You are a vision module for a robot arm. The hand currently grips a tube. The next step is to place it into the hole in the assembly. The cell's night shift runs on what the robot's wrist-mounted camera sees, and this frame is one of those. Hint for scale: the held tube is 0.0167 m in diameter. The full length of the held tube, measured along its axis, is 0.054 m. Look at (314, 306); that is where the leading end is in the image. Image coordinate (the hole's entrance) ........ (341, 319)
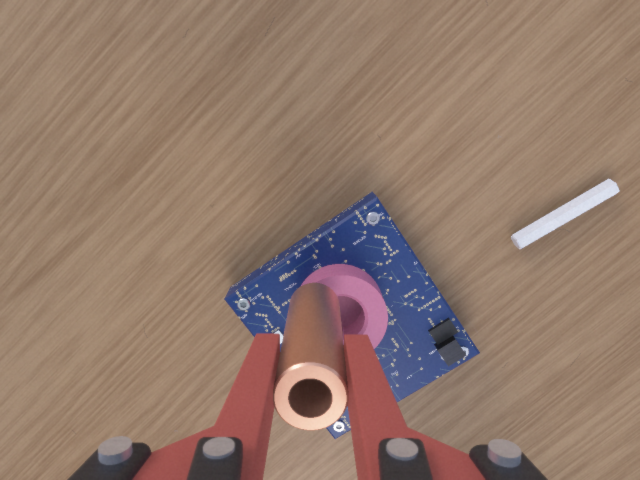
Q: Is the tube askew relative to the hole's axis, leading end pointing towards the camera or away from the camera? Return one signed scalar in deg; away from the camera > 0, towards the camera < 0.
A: 1
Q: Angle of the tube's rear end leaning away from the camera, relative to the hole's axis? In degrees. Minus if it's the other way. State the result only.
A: -1
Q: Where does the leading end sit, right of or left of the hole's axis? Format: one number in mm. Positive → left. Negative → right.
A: 9
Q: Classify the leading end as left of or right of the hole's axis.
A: Left
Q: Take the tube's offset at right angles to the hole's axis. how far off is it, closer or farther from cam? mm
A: closer, 9 mm
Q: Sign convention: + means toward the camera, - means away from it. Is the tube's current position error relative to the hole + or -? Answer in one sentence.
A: The error is +.
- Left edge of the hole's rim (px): (317, 321)
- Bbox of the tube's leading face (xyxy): [289, 282, 339, 329]
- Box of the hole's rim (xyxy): [317, 297, 365, 341]
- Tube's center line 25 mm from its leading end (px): (313, 339)
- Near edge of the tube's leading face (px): (312, 282)
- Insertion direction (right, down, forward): [-0.01, -0.25, 0.97]
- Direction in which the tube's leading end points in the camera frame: [0.01, -0.23, 0.97]
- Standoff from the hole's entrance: 7 mm
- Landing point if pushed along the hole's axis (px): (314, 298)
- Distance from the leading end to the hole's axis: 12 mm
